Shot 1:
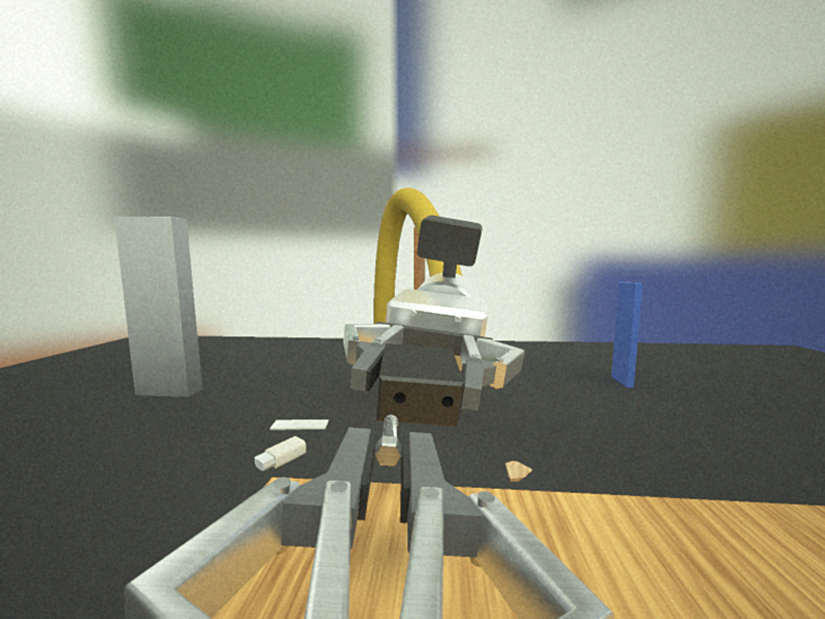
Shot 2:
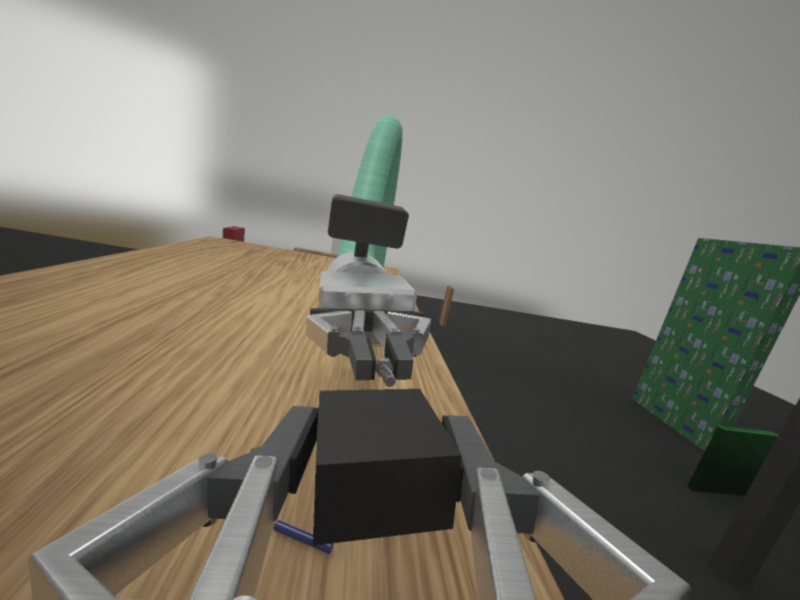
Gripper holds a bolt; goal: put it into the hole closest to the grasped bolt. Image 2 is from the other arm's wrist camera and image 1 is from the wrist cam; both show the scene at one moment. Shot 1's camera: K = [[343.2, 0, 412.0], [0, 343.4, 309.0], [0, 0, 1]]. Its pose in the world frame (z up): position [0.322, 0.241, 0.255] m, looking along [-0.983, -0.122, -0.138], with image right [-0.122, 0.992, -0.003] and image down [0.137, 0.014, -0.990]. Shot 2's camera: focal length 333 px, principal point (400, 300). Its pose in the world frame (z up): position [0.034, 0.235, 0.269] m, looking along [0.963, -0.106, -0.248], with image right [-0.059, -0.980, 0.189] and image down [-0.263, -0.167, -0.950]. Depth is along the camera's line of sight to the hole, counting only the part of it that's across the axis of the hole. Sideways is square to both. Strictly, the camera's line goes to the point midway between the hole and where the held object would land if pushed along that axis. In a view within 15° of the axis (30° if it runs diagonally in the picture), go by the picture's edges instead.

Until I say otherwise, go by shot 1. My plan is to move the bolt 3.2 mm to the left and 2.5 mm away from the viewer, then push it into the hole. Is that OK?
No. That move goes the wrong way. Move the bolt 3.2 mm to the right and 2.5 mm away from the viewer. Then guide it straight in.
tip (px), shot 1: (391, 420)
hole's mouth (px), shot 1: (399, 397)
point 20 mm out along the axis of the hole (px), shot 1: (398, 420)
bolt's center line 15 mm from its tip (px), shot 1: (389, 442)
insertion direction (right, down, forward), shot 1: [-0.01, -0.25, 0.97]
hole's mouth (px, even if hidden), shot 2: (392, 410)
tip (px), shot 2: (390, 381)
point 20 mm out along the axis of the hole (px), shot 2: (384, 390)
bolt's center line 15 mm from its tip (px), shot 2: (385, 370)
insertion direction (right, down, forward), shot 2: [0.21, 0.17, -0.96]
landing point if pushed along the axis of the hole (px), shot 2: (400, 404)
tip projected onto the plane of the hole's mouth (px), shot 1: (393, 393)

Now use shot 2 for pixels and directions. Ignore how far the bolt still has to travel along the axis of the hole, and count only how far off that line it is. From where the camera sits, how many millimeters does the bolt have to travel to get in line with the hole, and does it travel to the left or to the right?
4.0 mm, to the left
